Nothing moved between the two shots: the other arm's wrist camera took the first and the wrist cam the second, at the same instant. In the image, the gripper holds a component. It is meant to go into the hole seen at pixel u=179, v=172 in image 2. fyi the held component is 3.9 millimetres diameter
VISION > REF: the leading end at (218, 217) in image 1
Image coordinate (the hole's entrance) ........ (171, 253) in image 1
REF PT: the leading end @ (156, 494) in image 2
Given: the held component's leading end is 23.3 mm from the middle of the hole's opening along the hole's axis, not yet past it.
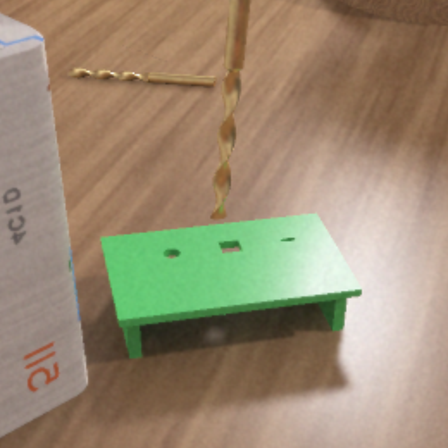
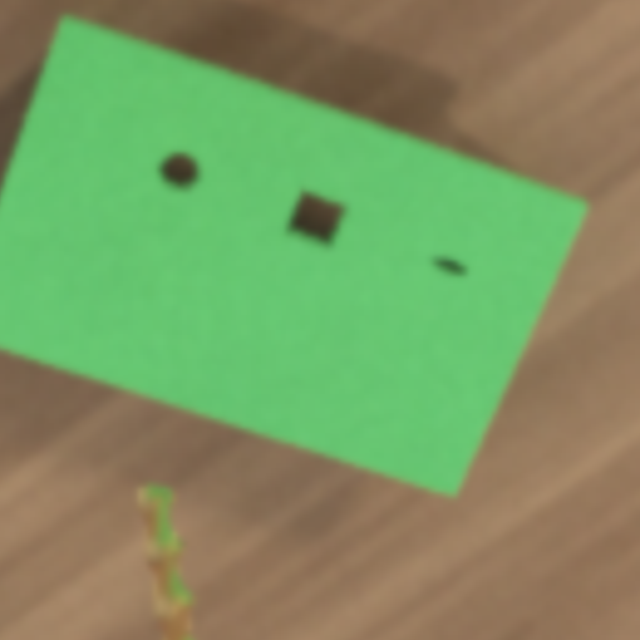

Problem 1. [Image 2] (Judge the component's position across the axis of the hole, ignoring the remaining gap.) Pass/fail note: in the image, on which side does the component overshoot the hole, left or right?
Left
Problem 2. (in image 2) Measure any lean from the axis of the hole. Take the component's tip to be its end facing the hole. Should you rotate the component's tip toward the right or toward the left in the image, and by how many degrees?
Toward the right, 6°
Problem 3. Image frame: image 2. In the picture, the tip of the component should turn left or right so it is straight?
right
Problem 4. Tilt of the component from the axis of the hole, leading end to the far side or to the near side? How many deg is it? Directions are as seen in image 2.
near side, 1°
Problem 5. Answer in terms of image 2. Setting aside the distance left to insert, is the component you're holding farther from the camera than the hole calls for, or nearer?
Farther
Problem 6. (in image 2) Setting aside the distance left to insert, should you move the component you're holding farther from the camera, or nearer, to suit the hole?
Nearer
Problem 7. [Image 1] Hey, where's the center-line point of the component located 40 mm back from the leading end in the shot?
(237, 24)
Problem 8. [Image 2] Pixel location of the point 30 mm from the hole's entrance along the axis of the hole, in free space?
(175, 280)
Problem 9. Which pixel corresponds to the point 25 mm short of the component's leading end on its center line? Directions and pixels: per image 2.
(179, 629)
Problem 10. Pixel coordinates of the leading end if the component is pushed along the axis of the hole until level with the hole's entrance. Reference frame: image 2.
(160, 393)
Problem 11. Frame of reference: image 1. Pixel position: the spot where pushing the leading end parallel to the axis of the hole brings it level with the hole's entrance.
(218, 305)
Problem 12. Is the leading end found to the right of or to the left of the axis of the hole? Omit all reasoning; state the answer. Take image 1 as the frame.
right
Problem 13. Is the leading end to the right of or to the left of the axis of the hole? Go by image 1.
right
